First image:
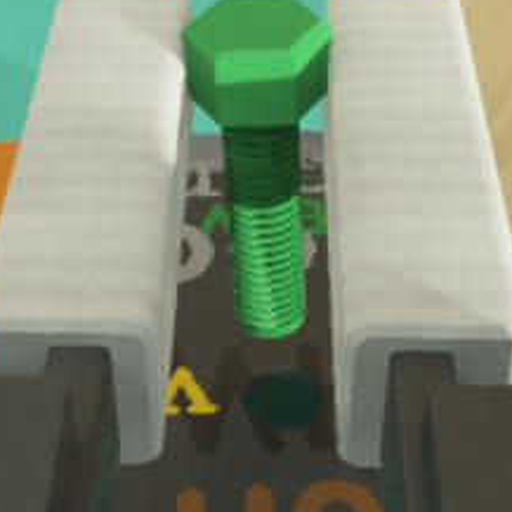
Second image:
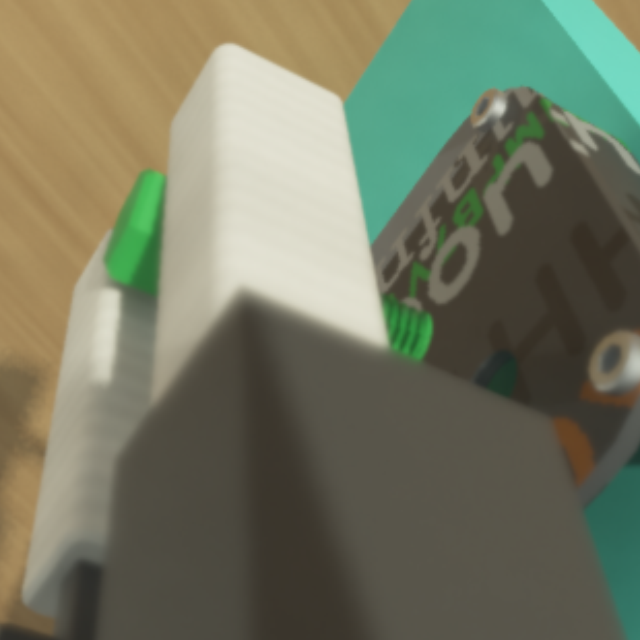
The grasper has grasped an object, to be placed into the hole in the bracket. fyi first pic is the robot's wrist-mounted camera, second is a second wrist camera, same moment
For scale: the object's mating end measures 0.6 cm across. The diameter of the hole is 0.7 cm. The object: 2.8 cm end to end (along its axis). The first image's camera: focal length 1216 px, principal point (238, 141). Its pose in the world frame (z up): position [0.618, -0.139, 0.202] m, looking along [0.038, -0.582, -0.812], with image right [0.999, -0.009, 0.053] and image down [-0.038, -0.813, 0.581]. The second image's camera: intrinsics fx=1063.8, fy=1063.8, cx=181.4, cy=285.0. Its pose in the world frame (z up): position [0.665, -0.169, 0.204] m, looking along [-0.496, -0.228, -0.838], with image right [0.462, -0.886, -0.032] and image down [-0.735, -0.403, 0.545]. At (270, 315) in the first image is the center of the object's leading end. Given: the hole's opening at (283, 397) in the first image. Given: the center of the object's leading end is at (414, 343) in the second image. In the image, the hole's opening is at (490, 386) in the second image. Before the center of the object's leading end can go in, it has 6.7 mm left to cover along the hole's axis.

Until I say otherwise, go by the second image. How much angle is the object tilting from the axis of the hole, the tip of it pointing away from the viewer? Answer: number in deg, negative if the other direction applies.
-2
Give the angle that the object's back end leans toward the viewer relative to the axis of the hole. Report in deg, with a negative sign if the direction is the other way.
-2
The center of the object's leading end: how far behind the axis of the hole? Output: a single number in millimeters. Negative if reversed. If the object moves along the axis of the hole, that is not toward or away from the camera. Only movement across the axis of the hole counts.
3.2
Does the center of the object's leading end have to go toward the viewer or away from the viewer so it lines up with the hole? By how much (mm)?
3.2 mm toward
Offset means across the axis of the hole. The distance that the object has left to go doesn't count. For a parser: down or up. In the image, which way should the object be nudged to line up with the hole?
down
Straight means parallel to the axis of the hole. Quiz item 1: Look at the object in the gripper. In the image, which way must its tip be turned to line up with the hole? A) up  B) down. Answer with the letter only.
B
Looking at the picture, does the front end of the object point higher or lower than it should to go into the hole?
higher
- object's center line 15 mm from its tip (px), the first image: (262, 171)
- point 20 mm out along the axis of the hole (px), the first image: (287, 214)
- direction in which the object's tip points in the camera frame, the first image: [0.05, 0.82, 0.57]
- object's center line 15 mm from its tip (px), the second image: (263, 278)
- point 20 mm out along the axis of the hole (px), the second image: (292, 294)
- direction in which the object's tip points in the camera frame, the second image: [0.90, 0.38, 0.19]
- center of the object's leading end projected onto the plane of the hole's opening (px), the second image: (477, 372)
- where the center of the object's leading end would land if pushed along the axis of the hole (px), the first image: (269, 371)
